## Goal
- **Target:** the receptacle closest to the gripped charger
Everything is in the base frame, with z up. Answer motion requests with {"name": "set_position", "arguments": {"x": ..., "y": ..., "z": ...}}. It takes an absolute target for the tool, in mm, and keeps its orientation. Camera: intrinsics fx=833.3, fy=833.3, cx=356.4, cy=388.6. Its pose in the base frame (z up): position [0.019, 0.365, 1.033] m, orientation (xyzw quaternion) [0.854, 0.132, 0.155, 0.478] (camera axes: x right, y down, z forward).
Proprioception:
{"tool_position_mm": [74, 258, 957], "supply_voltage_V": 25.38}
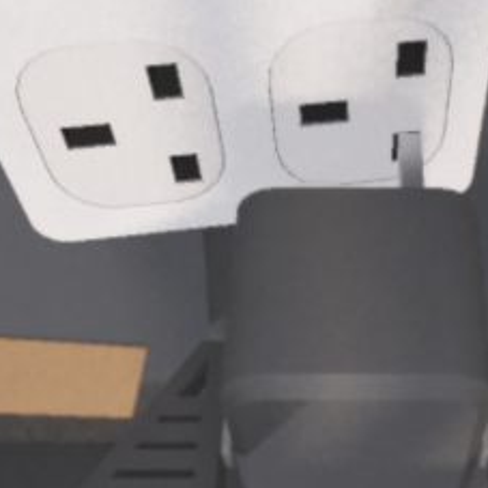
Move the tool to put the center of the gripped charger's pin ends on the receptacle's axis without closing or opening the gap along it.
{"name": "set_position", "arguments": {"x": 76, "y": 262, "z": 957}}
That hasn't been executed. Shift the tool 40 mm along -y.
{"name": "set_position", "arguments": {"x": 74, "y": 218, "z": 957}}
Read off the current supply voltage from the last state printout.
25.38 V
